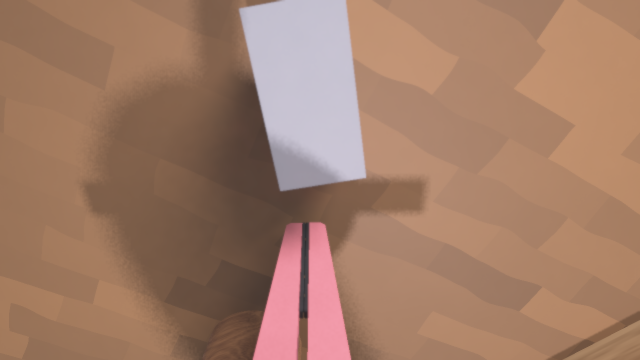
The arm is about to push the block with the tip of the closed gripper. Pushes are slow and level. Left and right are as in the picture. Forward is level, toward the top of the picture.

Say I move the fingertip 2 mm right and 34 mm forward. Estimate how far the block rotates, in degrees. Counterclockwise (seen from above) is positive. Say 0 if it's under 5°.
0

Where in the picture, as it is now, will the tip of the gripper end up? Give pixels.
[308, 147]

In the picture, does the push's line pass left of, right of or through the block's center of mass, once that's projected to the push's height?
Through it
